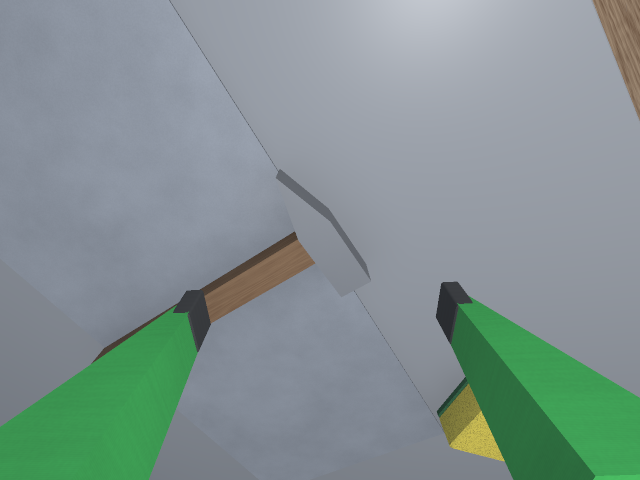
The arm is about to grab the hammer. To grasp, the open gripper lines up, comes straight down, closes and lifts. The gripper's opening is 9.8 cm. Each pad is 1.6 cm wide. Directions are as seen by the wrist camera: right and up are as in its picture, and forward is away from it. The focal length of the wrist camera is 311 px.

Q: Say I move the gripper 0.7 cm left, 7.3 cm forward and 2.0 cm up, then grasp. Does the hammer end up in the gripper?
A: Yes.

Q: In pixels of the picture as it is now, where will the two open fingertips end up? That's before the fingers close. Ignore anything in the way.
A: [236, 253] and [385, 248]

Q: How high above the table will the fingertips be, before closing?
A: 1.8 cm

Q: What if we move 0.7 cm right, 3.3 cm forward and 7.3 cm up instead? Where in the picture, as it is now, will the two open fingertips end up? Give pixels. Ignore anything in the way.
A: [242, 157] and [427, 151]

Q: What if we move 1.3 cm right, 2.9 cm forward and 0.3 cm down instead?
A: [252, 301] and [441, 295]
